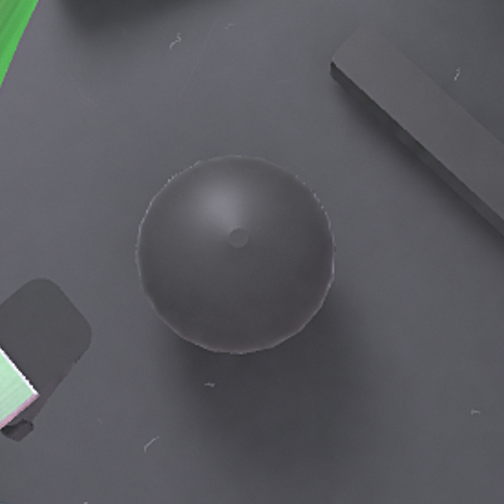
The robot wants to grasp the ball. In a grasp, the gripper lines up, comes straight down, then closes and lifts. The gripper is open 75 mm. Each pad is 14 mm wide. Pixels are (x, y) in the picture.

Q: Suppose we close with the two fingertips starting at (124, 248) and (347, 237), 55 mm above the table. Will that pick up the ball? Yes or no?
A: No
